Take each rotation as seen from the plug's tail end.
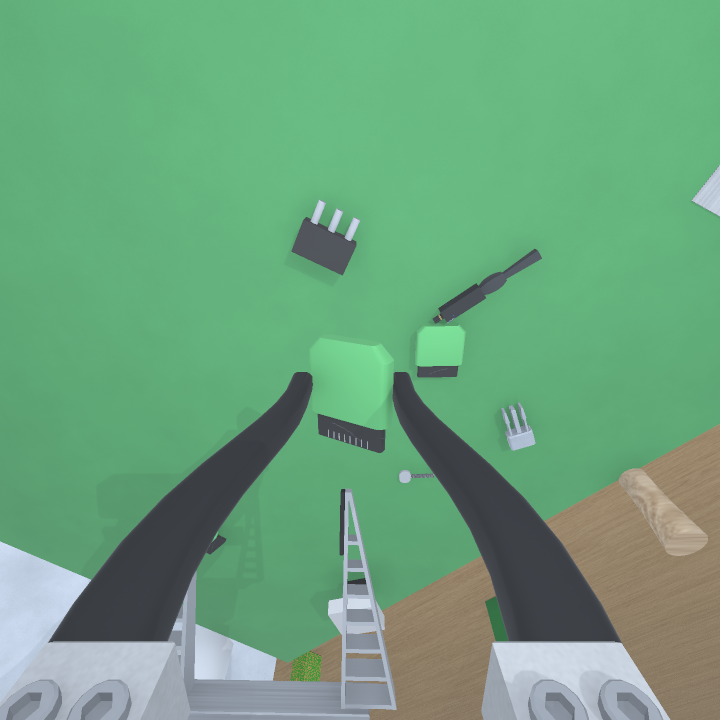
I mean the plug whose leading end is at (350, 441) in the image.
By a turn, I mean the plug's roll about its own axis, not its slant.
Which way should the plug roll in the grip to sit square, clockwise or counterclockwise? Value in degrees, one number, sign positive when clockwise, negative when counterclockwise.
-30
